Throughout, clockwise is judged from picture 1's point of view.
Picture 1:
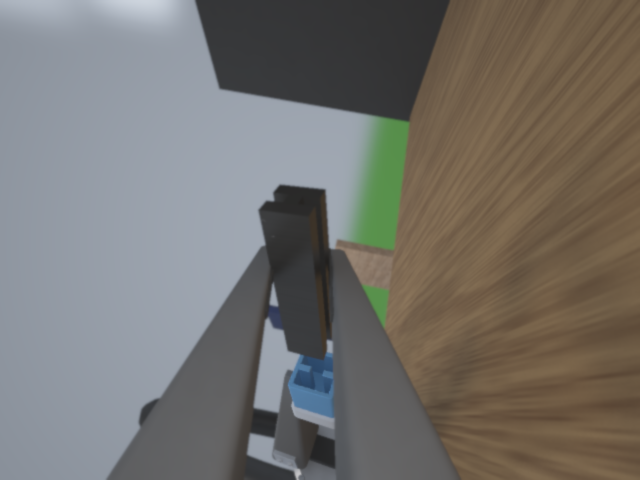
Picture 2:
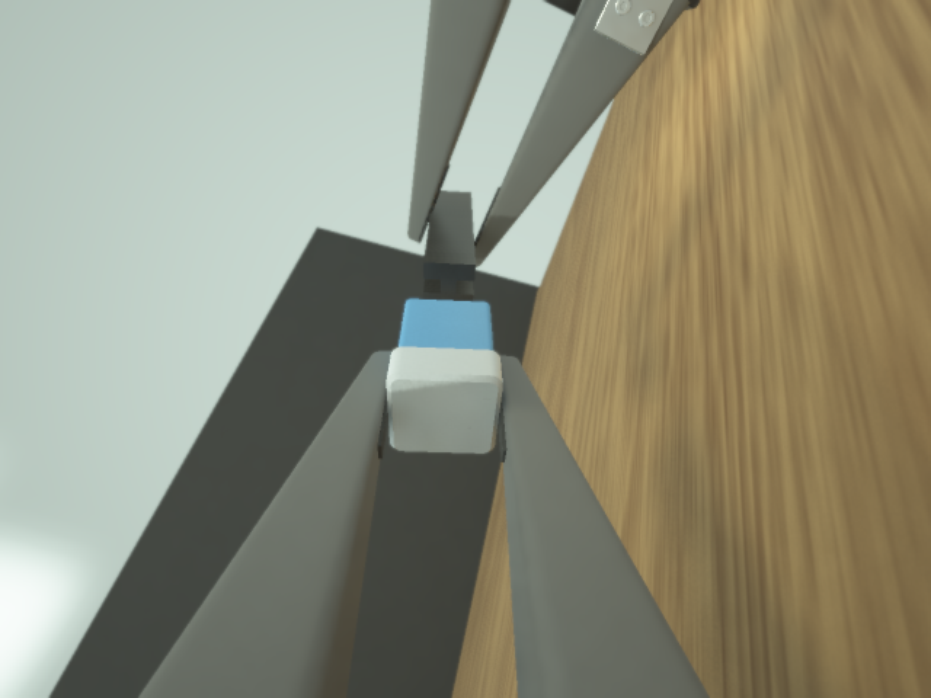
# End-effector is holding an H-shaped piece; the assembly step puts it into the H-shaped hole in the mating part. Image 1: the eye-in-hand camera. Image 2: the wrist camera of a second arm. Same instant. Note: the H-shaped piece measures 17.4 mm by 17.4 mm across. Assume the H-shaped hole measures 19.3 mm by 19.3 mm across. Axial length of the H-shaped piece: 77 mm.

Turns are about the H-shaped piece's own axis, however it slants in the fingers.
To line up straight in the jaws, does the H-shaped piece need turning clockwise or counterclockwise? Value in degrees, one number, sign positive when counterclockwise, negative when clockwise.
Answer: 19
